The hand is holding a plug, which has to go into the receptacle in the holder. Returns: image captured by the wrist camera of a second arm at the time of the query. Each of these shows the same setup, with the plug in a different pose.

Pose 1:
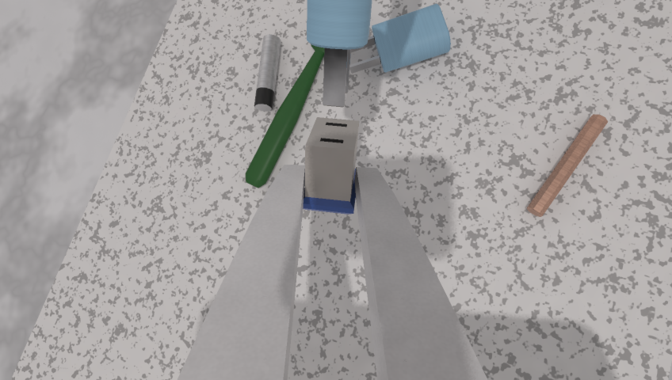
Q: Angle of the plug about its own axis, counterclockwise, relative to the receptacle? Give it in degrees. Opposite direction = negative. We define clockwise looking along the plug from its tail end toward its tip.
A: 0

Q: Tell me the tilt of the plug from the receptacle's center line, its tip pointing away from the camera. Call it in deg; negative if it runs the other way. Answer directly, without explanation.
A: 0

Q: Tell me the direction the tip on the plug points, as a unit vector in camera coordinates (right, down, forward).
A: [-0.05, 0.84, 0.54]

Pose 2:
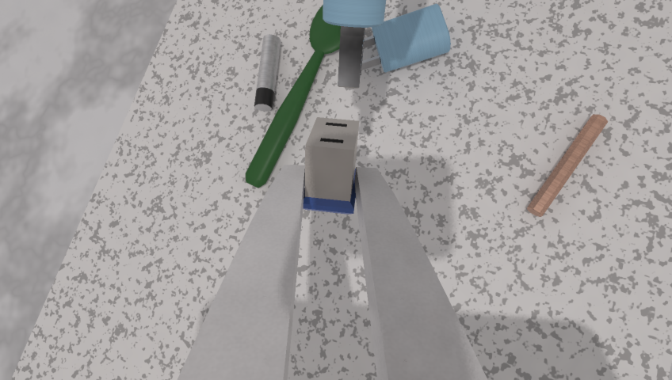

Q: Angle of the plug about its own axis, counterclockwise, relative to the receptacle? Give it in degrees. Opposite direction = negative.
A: 1

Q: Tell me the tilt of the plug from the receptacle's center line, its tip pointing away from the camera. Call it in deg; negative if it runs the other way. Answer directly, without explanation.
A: 0

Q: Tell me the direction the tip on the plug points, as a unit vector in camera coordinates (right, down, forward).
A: [-0.05, 0.84, 0.54]

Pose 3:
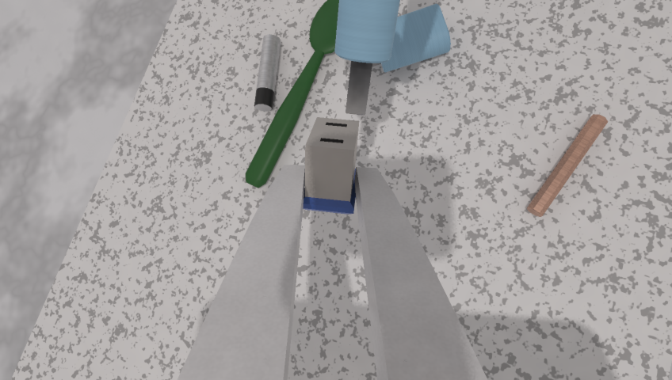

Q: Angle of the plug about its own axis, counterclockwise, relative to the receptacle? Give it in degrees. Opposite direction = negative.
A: 3

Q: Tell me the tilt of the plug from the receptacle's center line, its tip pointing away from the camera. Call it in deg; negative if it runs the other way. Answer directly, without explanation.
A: 0

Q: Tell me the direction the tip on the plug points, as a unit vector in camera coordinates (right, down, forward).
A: [-0.09, 0.84, 0.53]

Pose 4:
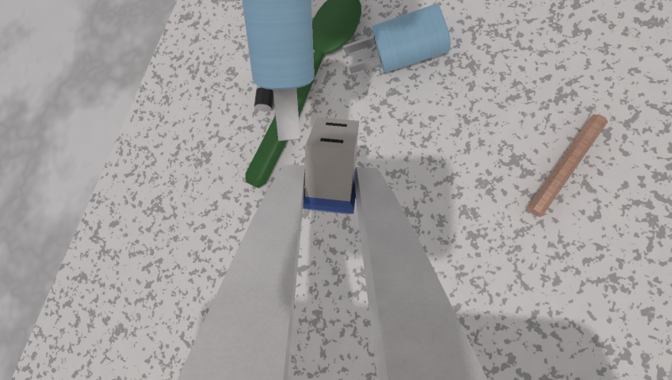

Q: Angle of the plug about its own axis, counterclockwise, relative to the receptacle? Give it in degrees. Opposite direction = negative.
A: 16

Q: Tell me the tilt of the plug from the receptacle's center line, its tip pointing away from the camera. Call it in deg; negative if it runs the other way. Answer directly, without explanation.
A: 3

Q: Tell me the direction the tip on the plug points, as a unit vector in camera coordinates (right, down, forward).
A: [0.01, 0.81, 0.58]

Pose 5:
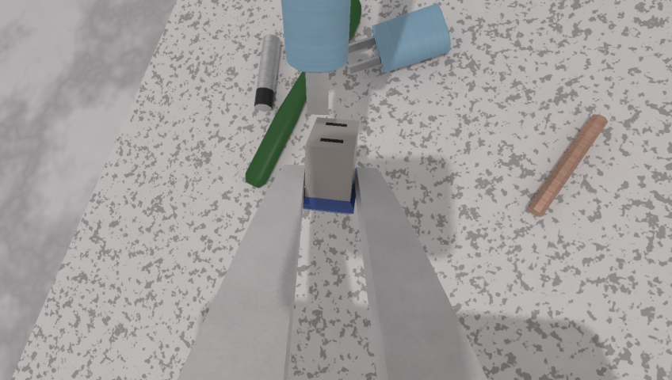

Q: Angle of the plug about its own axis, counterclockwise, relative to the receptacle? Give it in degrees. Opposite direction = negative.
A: 7

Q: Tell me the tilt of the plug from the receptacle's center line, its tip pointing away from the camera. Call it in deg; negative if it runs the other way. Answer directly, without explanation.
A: 16

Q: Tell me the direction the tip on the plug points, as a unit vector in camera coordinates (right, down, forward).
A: [-0.02, 0.66, 0.75]

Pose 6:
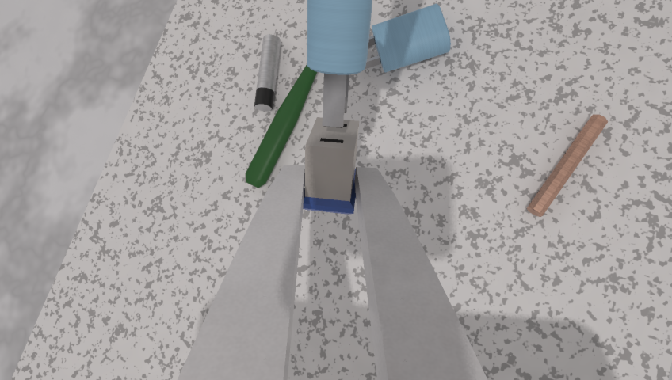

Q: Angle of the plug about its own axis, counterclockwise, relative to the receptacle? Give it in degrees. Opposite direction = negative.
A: 0

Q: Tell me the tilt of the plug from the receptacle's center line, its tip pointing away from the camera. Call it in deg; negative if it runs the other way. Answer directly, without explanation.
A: 0

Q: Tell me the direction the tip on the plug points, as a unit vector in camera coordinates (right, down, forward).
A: [-0.05, 0.84, 0.53]

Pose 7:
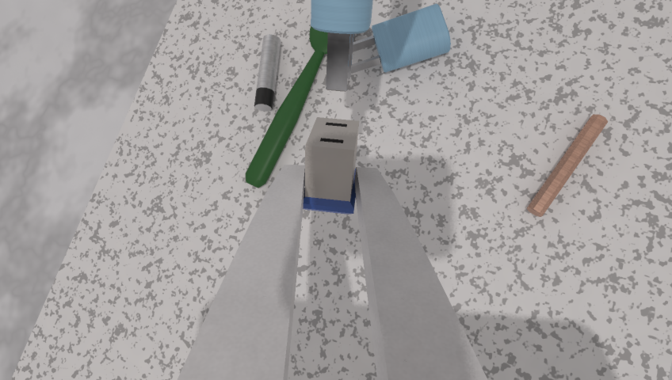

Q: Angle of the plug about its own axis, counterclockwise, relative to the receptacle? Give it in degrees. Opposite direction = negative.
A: -1

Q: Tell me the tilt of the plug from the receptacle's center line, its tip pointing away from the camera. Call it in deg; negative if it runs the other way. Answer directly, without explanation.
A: 0

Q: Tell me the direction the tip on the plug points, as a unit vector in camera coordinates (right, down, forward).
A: [-0.05, 0.84, 0.54]

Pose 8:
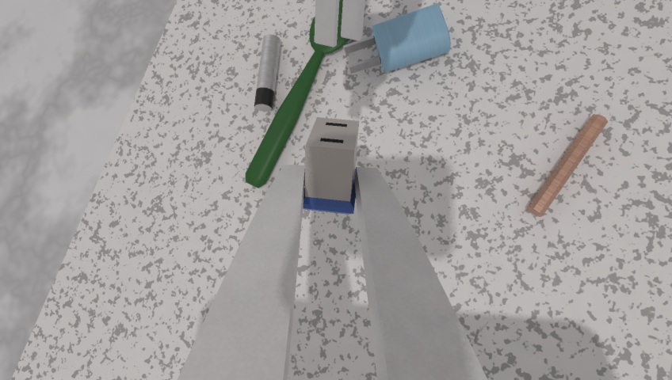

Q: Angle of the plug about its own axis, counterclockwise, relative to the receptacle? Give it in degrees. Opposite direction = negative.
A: -28

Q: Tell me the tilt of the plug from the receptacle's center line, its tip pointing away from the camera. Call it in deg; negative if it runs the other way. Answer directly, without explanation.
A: -1

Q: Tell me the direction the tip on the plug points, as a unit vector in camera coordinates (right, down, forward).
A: [-0.06, 0.85, 0.53]
